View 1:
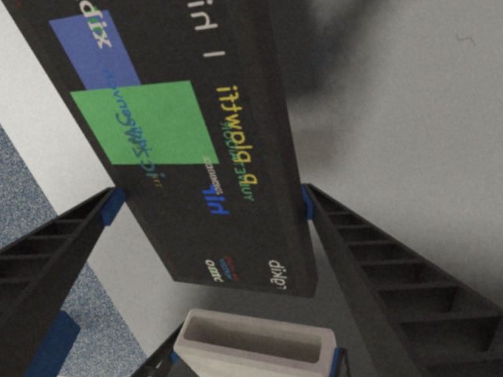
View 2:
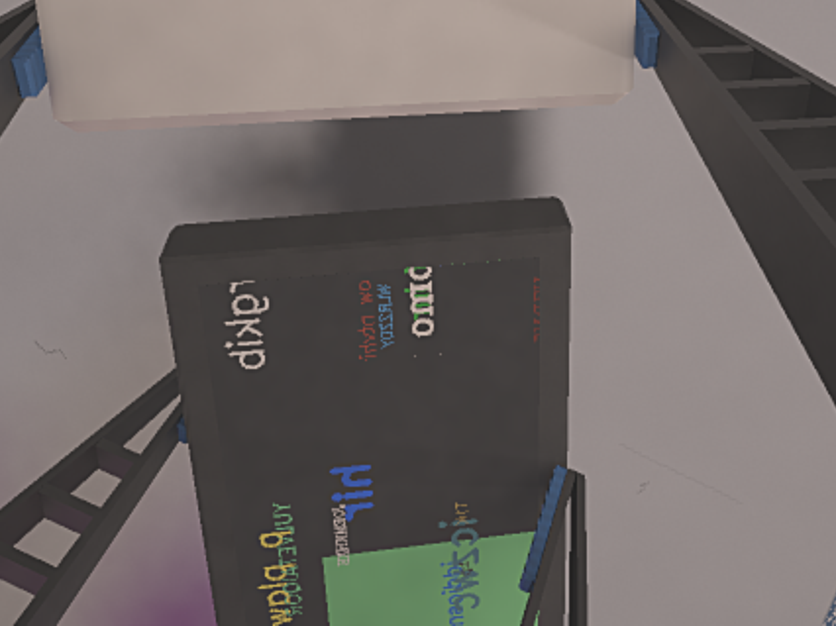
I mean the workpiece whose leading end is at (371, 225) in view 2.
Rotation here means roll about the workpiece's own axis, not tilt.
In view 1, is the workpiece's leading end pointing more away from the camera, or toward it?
Away
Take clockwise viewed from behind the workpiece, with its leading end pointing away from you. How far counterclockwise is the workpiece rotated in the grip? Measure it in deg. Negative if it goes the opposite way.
-23
